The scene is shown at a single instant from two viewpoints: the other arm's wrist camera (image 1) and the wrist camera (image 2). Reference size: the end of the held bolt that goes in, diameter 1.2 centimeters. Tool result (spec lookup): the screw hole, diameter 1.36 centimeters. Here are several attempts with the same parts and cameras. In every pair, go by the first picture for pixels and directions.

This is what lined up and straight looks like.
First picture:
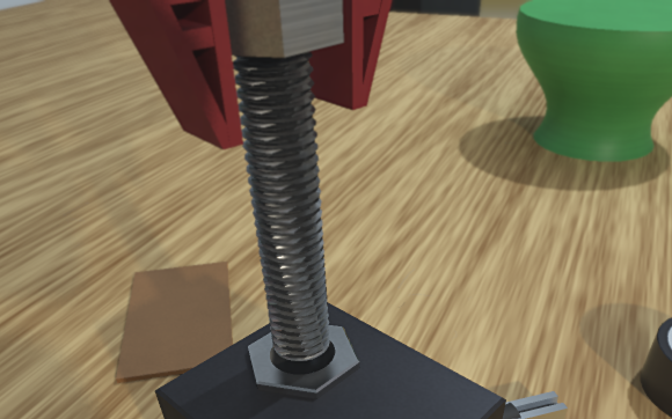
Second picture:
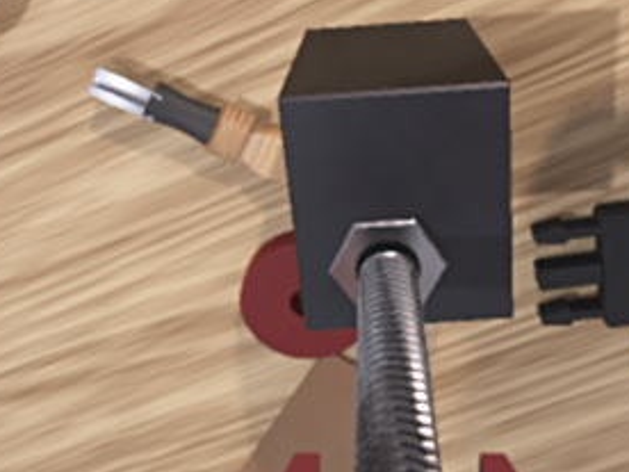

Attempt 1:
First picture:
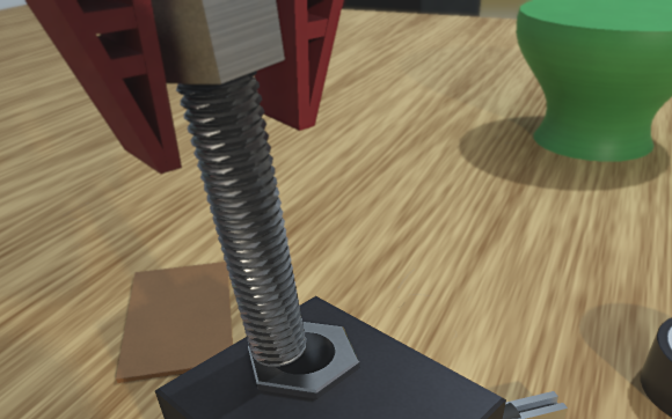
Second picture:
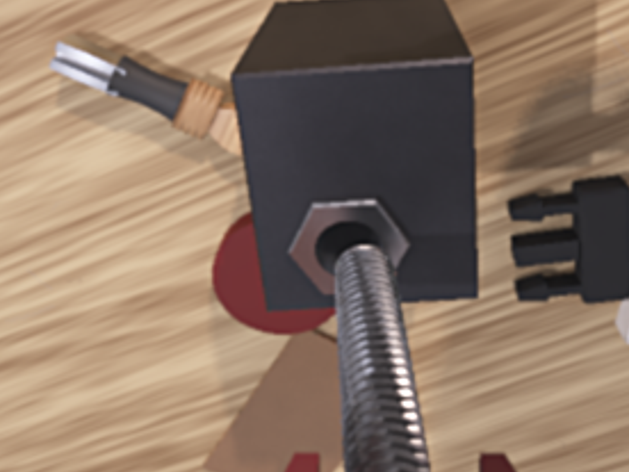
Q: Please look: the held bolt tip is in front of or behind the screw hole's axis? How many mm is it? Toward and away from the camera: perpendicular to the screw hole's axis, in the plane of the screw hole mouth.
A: 1.6 mm behind
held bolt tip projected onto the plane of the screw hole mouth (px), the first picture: (279, 350)

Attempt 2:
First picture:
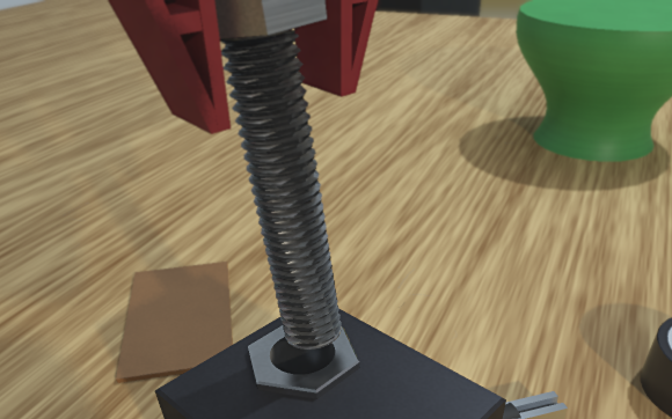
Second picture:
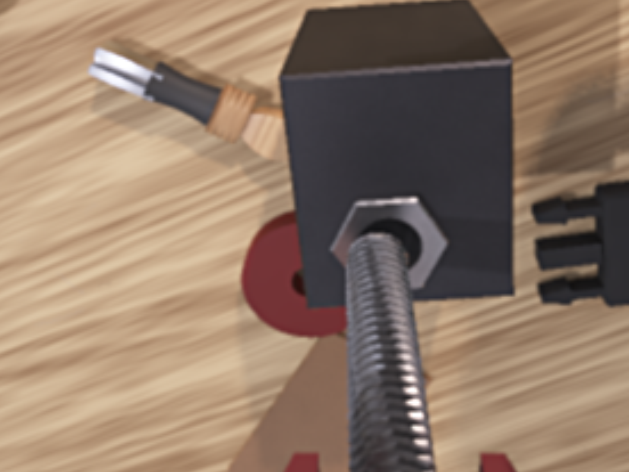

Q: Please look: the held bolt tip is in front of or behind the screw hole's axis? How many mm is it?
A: 1.1 mm behind
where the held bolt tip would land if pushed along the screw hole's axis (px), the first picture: (314, 347)

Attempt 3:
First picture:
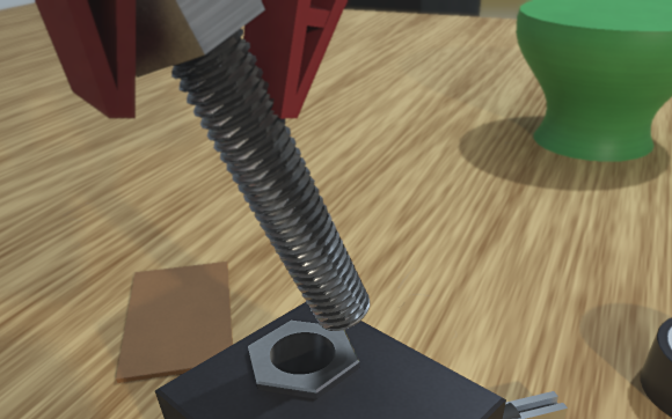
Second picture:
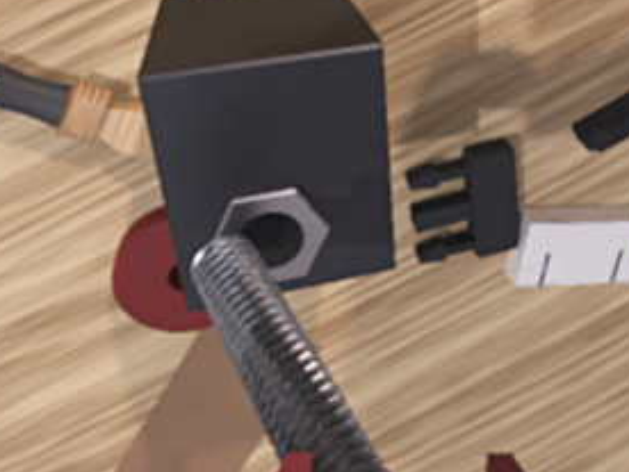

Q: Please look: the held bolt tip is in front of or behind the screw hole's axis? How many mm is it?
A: 3.5 mm behind
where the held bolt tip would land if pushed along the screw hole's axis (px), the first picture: (345, 338)

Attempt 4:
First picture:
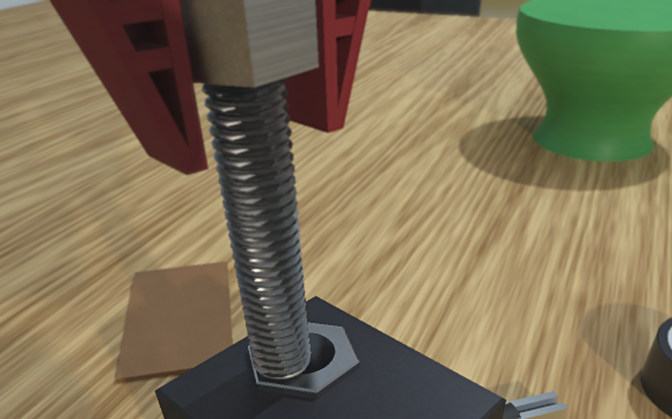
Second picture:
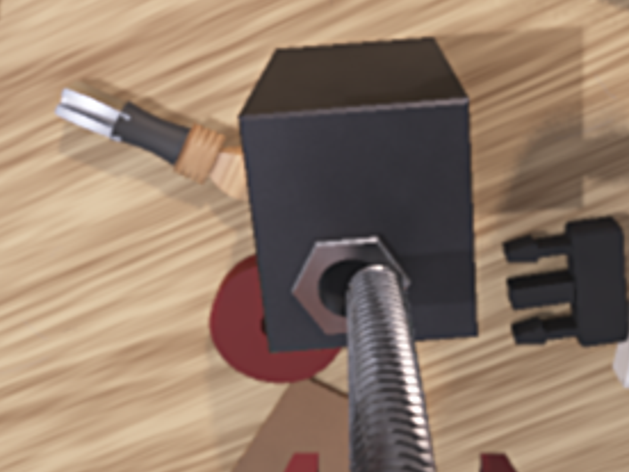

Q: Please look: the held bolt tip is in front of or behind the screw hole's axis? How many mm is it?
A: 2.8 mm in front
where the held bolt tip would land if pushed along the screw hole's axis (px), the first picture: (282, 363)

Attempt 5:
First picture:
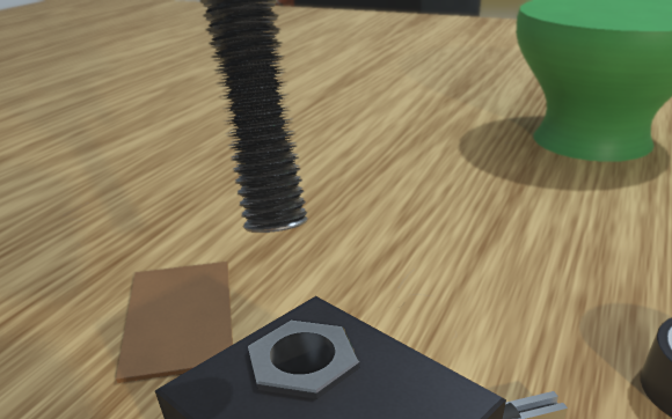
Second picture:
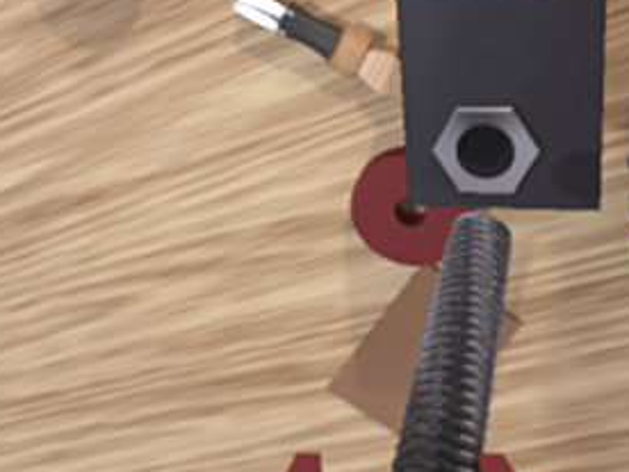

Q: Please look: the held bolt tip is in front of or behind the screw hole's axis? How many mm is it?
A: 3.9 mm behind
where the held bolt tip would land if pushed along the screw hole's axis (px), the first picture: (290, 342)
